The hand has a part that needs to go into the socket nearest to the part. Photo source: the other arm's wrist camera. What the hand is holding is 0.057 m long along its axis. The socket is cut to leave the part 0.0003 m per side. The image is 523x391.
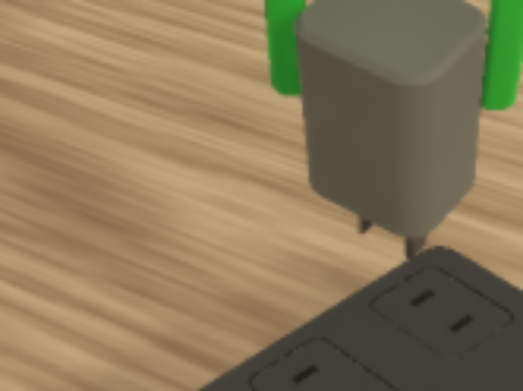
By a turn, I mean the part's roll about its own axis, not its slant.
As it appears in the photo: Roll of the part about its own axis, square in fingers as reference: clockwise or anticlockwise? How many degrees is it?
Clockwise, 31°
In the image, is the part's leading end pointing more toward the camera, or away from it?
Away
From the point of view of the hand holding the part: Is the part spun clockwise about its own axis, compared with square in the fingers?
Yes
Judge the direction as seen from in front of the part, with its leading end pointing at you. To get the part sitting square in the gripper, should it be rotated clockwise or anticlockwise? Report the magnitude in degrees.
Clockwise, 31°
